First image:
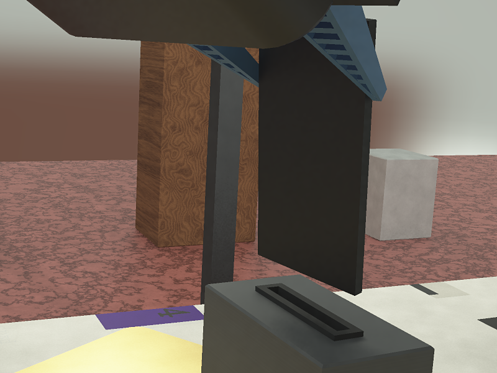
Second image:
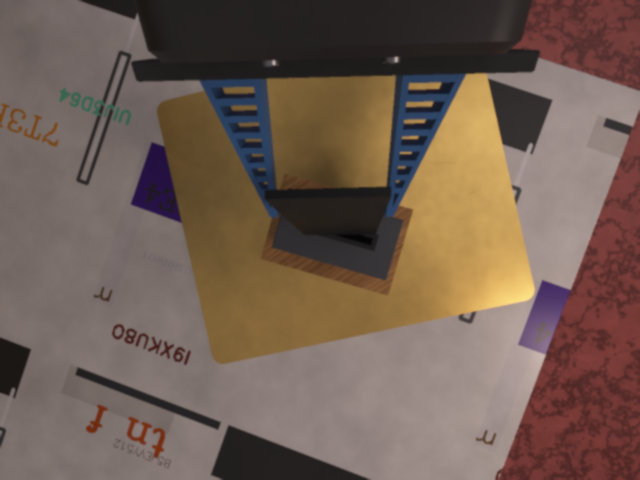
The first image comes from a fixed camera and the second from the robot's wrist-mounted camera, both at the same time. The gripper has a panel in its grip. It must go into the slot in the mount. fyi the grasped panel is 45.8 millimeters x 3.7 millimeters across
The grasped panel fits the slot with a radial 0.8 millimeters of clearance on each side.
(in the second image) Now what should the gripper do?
Tilt the panel's tail end 4° right and 8° down in the image, pivoting on its tip. Roll it 16° clockwise, as seen from its tail end. Then slide it straight in.
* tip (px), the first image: [307, 272]
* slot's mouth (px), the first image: [305, 306]
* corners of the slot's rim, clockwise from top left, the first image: [266, 287], [278, 286], [350, 329], [337, 331]
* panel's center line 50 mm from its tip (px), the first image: [311, 135]
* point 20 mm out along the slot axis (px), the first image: [309, 252]
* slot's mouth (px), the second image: [338, 232]
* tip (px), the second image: [339, 231]
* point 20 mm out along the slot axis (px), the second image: [339, 231]
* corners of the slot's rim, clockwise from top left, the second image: [306, 219], [373, 238], [371, 245], [304, 226]
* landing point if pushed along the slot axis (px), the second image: [339, 232]
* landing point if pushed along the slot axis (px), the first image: [304, 306]
